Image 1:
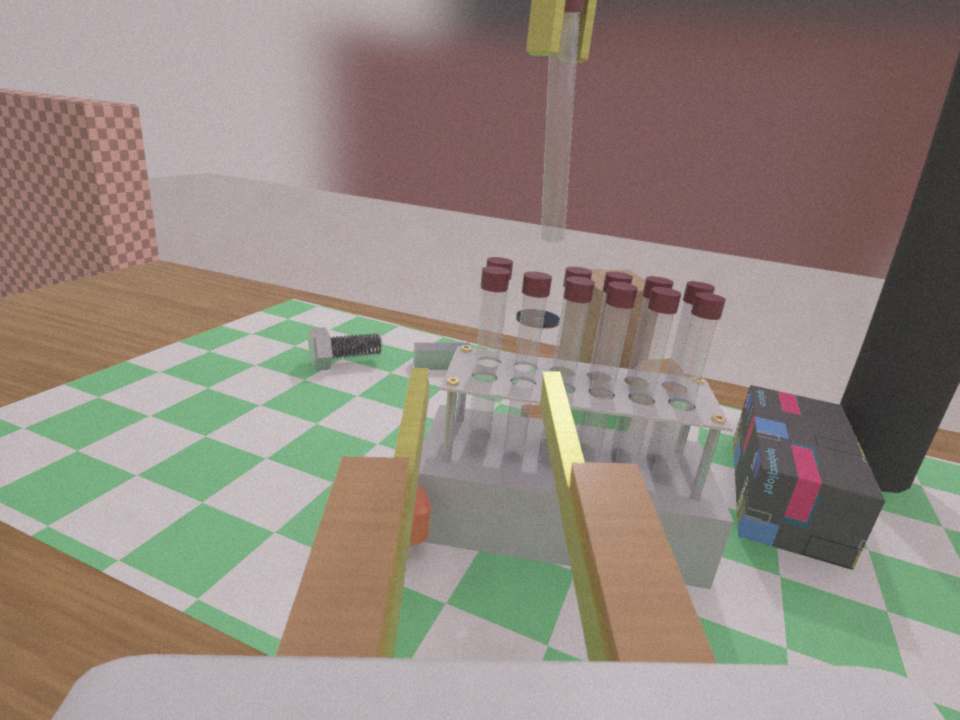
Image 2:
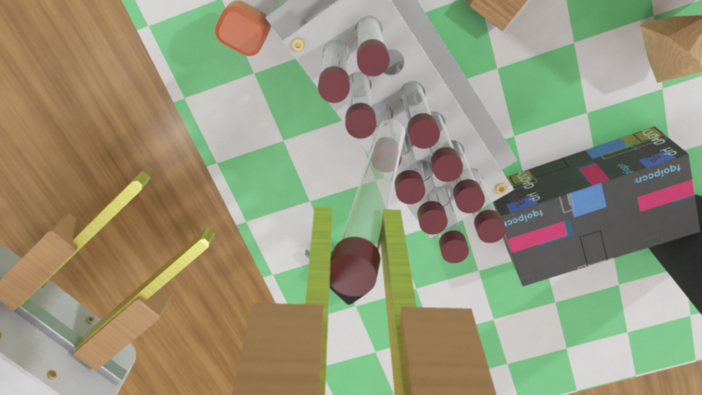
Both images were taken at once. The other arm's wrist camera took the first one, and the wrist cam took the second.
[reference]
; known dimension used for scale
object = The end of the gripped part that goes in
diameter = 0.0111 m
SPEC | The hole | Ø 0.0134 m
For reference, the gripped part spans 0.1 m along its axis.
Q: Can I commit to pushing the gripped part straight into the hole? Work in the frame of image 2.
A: No. Swing the gripped part's tail end 10 degrees to the right, pivoting on its leading end. Move the gripped part 6 mm to the right and 7 mm nearer to the camera. Then guide it straight in.
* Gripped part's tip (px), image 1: (552, 238)
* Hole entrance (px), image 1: (525, 366)
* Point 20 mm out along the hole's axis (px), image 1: (530, 331)
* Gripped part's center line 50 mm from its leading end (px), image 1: (558, 125)
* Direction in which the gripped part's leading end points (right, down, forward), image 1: [0.01, 0.85, 0.53]
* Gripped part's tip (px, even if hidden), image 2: (391, 130)
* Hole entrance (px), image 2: (390, 62)
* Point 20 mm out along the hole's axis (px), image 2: (393, 74)
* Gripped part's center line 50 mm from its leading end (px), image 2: (375, 187)
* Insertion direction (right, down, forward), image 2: [-0.01, -0.46, 0.89]
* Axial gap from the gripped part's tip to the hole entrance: 71 mm
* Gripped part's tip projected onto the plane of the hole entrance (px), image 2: (382, 78)
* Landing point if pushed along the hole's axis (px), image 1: (533, 374)
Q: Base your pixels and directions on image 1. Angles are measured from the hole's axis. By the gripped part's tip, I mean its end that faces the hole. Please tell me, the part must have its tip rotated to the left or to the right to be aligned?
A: To the left.
